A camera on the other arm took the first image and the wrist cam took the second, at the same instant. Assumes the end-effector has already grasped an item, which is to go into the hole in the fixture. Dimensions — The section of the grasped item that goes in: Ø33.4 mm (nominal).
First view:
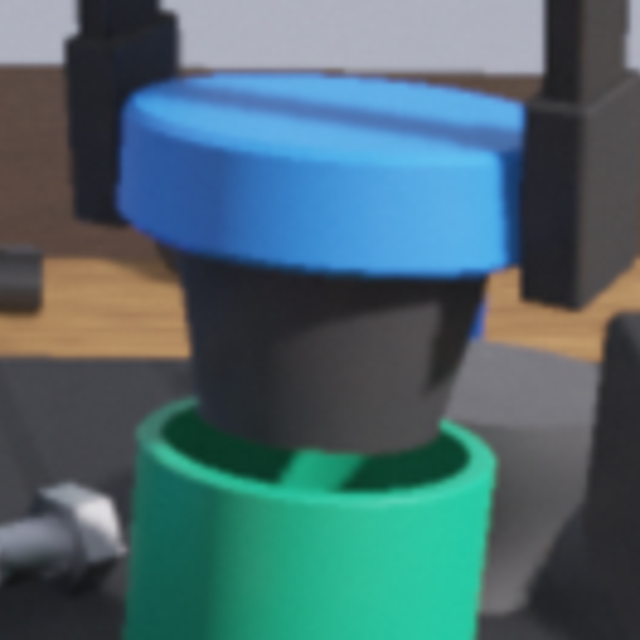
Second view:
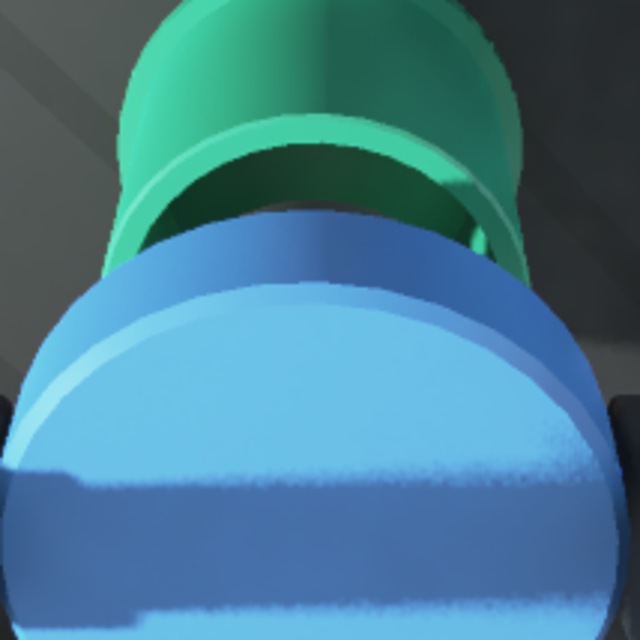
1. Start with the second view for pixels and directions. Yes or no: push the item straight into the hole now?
Yes. It's lined up and straight, so slide it straight in.
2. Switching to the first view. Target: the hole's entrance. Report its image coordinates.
(315, 441)
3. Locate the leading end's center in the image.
(317, 416)
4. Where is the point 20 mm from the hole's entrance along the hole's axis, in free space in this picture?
(331, 263)
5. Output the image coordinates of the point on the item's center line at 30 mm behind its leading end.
(343, 144)
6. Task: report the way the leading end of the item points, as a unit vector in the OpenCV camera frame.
[-0.05, 0.95, 0.31]
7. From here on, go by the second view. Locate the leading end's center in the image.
(314, 335)
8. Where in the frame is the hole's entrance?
(315, 318)
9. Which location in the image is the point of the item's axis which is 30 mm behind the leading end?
(309, 542)
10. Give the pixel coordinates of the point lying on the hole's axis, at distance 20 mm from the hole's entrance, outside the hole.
(312, 443)
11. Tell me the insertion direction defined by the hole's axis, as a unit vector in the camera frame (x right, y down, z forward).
[0.02, -0.59, 0.81]
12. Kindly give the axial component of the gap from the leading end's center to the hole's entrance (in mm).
2.9 mm
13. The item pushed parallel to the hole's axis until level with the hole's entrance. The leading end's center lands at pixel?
(315, 318)
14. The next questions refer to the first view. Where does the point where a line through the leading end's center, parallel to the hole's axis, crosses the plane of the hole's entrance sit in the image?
(315, 441)
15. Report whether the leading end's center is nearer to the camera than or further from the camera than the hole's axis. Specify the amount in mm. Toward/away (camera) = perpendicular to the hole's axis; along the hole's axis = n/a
0.0 mm
